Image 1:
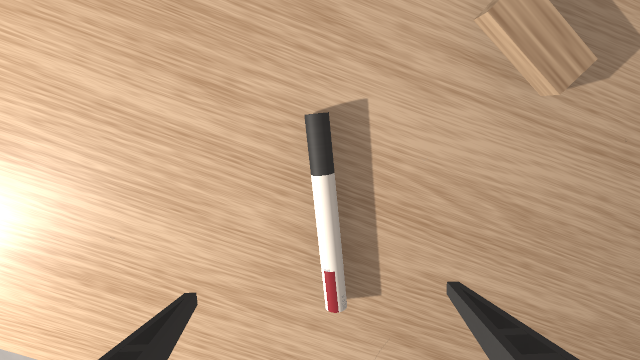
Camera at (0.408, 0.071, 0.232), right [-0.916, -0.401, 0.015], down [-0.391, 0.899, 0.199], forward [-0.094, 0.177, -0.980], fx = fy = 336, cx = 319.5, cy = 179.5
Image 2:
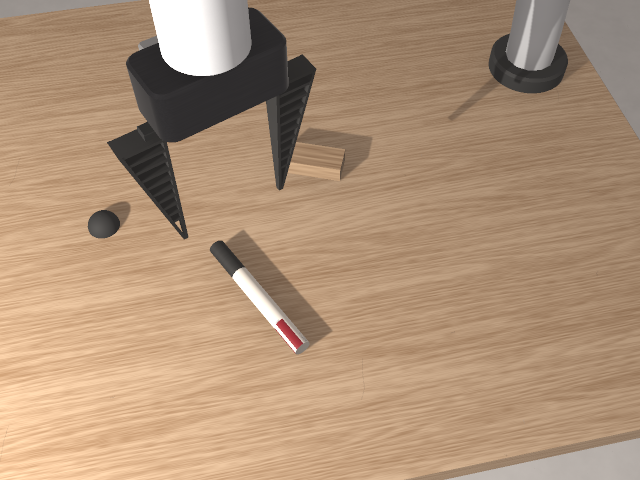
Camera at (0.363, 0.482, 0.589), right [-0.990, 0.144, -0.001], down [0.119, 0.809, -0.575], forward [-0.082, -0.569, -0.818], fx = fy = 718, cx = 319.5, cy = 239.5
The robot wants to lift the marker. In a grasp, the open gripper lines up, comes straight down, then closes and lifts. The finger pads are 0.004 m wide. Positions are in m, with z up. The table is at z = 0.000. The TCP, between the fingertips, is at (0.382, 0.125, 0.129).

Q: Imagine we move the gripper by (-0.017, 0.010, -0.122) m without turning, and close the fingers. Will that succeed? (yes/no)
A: yes

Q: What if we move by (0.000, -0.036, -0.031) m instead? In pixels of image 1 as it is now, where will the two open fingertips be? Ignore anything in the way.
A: (253, 182) and (458, 174)

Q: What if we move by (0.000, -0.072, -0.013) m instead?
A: (282, 98) and (531, 88)
